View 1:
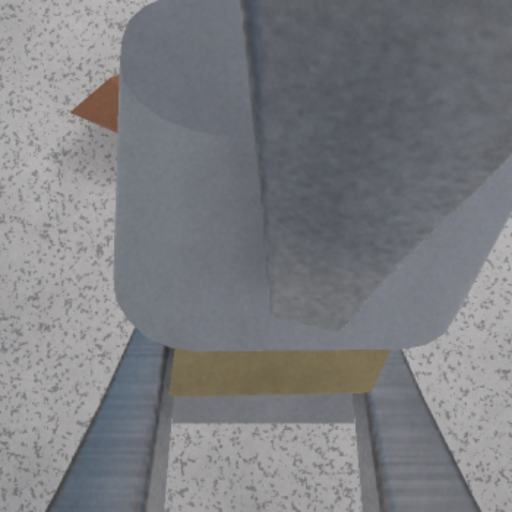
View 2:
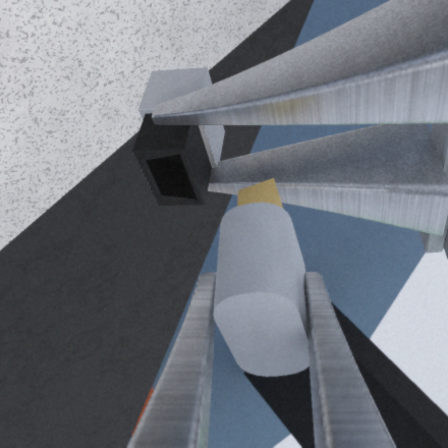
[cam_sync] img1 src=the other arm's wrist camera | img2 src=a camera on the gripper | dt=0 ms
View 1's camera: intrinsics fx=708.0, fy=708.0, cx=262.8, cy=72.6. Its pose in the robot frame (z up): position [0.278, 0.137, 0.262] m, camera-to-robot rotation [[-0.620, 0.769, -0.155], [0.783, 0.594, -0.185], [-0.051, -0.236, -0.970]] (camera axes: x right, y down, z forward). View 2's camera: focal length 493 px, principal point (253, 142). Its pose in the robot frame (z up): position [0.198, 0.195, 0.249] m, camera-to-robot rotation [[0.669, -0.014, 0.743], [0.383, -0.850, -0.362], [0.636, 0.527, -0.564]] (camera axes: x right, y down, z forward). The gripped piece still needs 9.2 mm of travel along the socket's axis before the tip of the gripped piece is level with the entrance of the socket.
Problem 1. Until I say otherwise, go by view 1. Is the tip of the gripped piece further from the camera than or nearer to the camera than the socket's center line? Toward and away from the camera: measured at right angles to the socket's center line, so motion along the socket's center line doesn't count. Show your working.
View 1: tip at (266, 350), socket at (263, 228)
View 2: tip at (264, 207), socket at (170, 180)
Let g be the gap along the axis, d the offset away from view 1's camera, and s the offset to the right in view 1
s ≈ 0.3 mm
In view 1 it looks -11.1 mm out along the axis: 0.72 g + 0.7 d = -11.1
In view 2 it looks 23.0 mm across the axis (right is positive): -0.91 d - 0.41 s = 23.0
Solving: g = 9.3 mm, d = -25.4 mm
So: nearer
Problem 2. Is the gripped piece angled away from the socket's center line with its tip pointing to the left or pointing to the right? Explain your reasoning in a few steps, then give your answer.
Tip at (266, 350)
10 mm back along its center line: (283, 285)
If it were straight, that would be at (266, 275)
The difference has a component of 17.3 px to the right
At about 11.75 px/mm, that's 17.3 / 11.75 = 1.5 mm
Its rear end leans asin(1.5 / 10) = 9° that way, so its tip points to the left
So: left
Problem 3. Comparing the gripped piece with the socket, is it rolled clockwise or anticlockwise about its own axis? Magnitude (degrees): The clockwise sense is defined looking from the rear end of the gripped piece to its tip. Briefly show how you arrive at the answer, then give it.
Across its tip, its midline runs from (175, 351) to (353, 349)
Matched to the socket, that would run from (175, 342) to (354, 358)
So it's rolled about 6° anticlockwise
So: 6° anticlockwise
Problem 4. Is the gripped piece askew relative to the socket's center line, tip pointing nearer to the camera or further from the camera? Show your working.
If it were straight, the gripped piece would be seen about 37° from end-on
It's seen about 32° from end-on
Its rear end leans 37 - 32 = 5° nearer to the camera, so its tip points further from the camera
So: further
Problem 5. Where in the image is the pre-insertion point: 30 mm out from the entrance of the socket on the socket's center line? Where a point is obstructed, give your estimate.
(263, 24)
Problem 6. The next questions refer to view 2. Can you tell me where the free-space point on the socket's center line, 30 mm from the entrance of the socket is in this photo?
(142, 287)
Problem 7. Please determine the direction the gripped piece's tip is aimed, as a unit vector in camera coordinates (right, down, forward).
[0.01, -0.61, 0.79]
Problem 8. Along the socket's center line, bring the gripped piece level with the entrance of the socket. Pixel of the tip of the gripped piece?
(266, 177)
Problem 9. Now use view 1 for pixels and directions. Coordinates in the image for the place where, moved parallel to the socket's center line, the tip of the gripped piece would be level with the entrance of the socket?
(266, 409)
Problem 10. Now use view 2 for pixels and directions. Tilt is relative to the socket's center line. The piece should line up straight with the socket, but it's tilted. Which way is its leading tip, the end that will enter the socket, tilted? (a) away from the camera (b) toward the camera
a
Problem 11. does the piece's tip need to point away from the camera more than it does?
no
